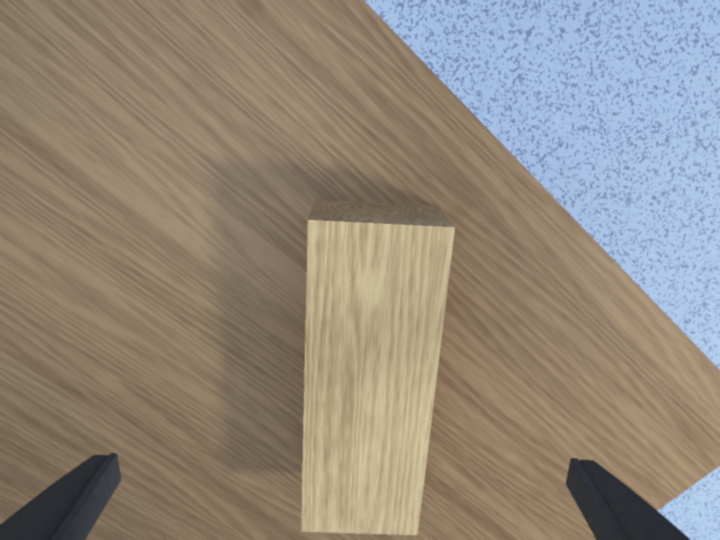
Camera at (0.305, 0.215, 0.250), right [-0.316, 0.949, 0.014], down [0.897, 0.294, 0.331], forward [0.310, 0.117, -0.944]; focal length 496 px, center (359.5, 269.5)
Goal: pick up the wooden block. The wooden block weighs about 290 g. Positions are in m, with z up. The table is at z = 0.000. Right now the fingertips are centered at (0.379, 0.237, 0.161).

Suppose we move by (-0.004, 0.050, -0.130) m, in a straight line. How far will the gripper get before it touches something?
About 0.125 m
